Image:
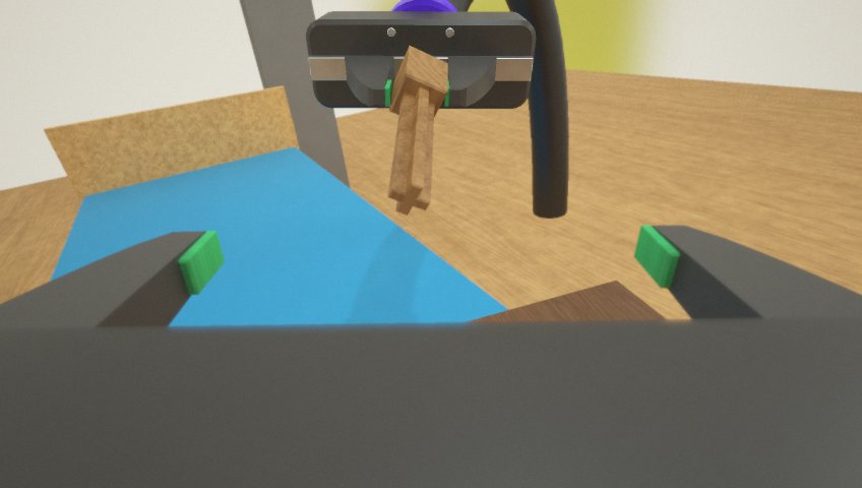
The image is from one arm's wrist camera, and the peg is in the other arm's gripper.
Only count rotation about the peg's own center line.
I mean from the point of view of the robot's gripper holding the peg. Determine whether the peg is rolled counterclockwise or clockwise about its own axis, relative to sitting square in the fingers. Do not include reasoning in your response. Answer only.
counterclockwise
